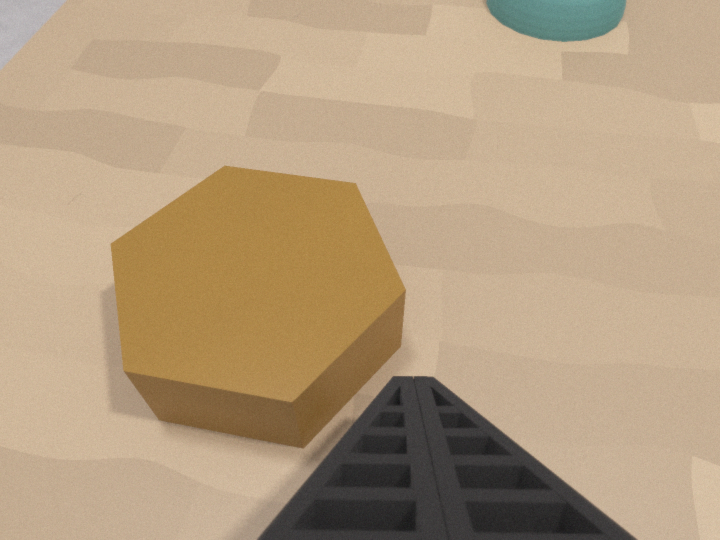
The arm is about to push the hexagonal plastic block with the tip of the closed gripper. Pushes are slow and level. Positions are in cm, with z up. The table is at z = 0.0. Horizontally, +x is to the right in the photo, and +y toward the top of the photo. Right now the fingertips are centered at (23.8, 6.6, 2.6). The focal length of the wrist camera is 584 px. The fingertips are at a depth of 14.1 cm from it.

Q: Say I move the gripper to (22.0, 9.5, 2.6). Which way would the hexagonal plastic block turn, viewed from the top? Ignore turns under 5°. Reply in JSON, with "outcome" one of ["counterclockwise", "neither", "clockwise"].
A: {"outcome": "counterclockwise"}

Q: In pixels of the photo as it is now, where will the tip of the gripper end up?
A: (342, 301)
